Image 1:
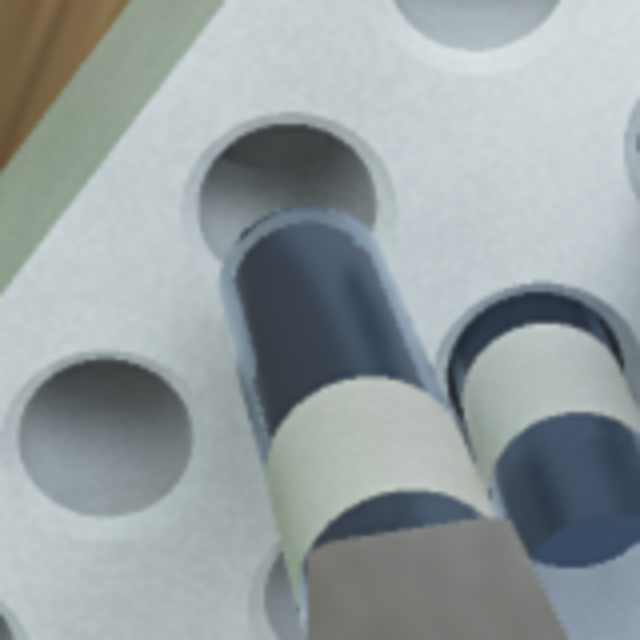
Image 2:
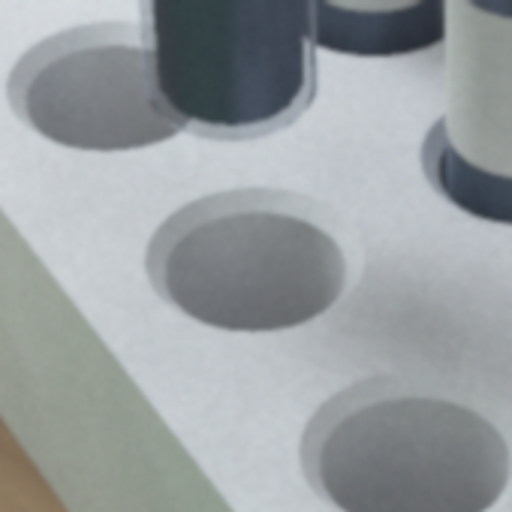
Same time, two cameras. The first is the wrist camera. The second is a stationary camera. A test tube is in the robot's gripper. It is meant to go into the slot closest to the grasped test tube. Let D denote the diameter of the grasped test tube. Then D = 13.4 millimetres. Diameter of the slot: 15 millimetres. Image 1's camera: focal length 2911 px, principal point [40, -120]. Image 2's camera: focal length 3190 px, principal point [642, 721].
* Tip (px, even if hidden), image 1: [302, 282]
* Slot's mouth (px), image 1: [288, 214]
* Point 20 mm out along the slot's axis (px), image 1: [306, 316]
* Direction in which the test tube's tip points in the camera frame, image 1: [-0.05, -0.26, 0.96]
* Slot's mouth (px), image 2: [255, 257]
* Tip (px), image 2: [232, 96]
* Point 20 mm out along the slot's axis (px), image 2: [242, 60]
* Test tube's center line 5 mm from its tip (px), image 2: [229, 41]
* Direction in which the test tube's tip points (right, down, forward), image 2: [-0.05, 0.70, 0.71]
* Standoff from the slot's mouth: 16.2 mm
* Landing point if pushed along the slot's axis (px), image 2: [242, 254]
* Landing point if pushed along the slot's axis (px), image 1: [288, 201]

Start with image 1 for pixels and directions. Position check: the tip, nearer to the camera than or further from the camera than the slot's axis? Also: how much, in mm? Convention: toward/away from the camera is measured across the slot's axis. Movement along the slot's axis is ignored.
Nearer, 1.1 mm

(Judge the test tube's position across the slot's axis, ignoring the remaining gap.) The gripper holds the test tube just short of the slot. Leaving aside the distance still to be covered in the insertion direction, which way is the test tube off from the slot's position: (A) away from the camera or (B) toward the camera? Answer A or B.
B

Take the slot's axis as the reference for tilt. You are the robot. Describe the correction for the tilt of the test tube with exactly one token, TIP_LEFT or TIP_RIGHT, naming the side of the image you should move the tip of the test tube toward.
TIP_RIGHT

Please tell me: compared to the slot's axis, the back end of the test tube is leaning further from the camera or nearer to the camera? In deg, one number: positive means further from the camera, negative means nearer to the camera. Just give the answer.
0

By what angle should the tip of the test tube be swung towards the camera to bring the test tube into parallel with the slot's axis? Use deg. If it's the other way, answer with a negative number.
0
